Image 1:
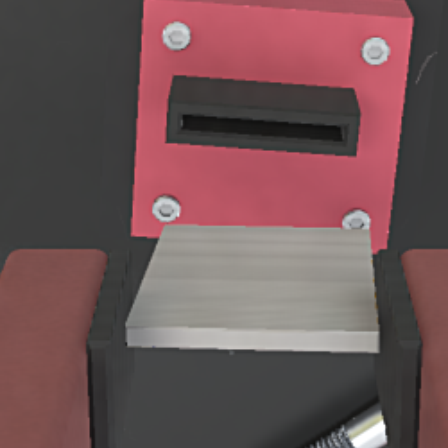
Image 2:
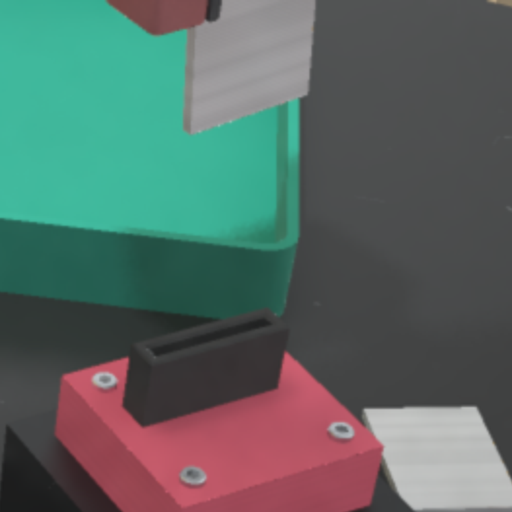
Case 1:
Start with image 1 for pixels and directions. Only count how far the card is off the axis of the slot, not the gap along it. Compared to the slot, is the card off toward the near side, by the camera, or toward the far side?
Toward the near side, 1 mm.
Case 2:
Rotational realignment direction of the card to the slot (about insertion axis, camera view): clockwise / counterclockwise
clockwise
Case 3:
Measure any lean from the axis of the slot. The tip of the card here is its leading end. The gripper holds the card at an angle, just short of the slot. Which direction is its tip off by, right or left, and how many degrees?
Right, 3 degrees
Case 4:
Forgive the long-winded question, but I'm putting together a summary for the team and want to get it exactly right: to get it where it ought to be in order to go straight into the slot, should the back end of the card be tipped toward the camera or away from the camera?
Away
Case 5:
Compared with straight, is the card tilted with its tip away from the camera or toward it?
It's tilted with its tip away from the camera.
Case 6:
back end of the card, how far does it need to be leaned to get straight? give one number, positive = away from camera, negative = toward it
+5°
